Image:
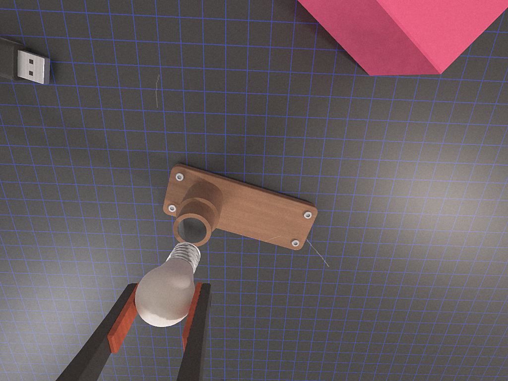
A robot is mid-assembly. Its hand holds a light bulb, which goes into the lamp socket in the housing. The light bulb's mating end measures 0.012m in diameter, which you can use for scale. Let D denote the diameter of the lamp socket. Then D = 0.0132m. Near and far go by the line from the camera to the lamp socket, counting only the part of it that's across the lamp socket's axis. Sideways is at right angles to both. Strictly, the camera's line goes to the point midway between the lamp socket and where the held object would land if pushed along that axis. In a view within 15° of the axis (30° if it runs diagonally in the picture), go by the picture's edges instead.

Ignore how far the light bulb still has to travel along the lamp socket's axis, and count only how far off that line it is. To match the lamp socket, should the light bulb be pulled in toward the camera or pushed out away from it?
Pulled in
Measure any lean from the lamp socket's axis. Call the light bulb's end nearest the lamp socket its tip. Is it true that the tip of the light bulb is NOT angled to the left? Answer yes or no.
yes
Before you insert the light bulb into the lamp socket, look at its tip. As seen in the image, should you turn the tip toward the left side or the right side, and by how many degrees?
The left side, 4 degrees
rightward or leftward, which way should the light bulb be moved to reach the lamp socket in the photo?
leftward
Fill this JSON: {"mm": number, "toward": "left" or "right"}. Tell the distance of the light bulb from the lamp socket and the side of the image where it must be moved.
{"mm": 2, "toward": "left"}
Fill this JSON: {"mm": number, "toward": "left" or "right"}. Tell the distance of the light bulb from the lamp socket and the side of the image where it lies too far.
{"mm": 2, "toward": "right"}
